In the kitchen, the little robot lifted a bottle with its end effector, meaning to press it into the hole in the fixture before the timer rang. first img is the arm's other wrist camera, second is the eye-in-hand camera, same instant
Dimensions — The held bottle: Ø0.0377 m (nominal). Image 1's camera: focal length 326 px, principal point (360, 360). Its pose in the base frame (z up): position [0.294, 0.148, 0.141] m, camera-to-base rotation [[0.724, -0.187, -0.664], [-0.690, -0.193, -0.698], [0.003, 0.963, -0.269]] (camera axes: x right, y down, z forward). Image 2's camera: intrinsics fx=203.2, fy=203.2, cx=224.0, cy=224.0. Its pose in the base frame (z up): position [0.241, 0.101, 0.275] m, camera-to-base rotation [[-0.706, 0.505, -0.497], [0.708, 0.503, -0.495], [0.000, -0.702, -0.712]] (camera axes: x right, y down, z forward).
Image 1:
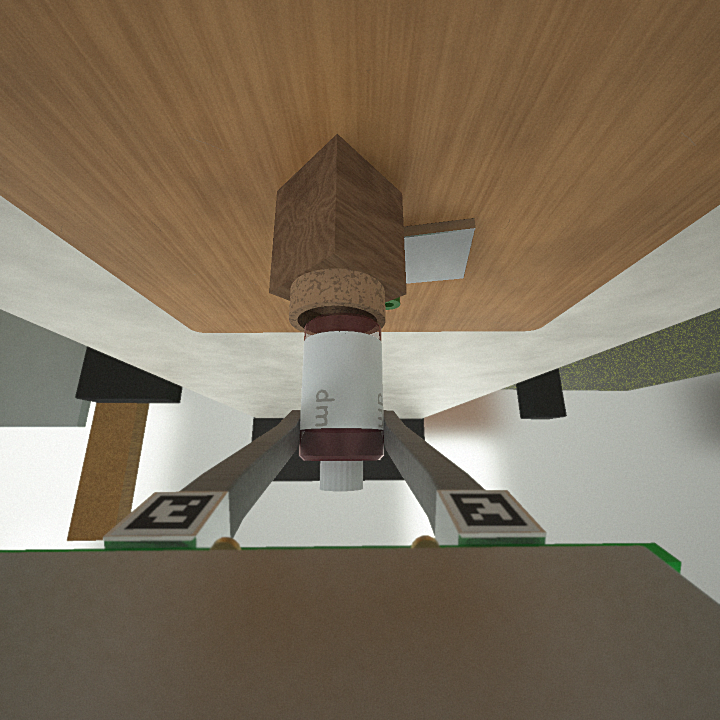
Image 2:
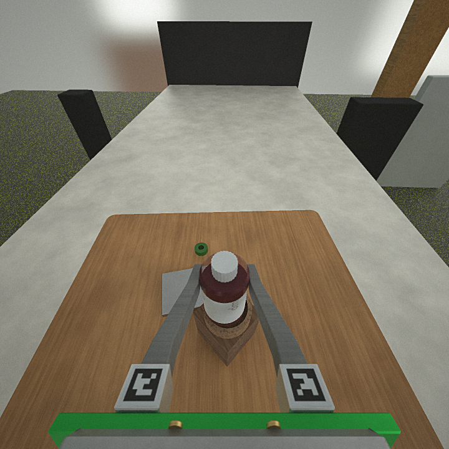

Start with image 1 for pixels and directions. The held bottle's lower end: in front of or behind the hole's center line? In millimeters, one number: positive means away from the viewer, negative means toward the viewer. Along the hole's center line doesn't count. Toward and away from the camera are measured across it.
-1

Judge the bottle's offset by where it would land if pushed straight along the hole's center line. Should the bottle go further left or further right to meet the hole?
left

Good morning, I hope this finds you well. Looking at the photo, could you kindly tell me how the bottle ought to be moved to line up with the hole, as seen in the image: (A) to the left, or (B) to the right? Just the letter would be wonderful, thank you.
A

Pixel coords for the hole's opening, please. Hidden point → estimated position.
(337, 322)

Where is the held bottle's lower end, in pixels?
(343, 326)

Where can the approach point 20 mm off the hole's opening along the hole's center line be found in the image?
(337, 361)

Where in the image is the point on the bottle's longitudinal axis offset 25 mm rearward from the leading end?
(342, 375)

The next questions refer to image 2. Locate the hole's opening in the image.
(227, 306)

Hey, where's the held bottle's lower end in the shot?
(224, 306)

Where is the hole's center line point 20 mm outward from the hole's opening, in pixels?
(227, 297)

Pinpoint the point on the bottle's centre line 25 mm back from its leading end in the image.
(224, 294)

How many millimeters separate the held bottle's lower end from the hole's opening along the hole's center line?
2 mm

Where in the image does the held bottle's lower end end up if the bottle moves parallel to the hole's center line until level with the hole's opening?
(224, 307)

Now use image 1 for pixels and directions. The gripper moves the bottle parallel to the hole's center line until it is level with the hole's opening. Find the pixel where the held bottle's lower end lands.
(343, 322)

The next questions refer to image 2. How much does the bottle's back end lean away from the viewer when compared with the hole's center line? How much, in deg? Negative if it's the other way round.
0
